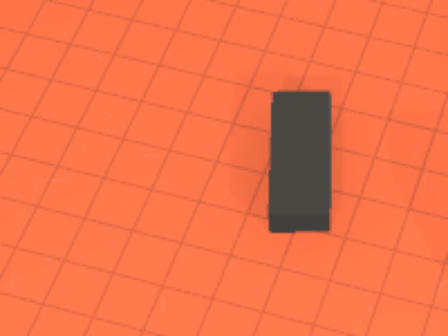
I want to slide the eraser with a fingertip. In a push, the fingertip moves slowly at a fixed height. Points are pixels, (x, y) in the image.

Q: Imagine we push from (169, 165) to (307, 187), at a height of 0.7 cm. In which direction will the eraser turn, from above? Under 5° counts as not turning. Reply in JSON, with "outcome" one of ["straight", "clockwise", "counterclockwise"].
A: {"outcome": "counterclockwise"}
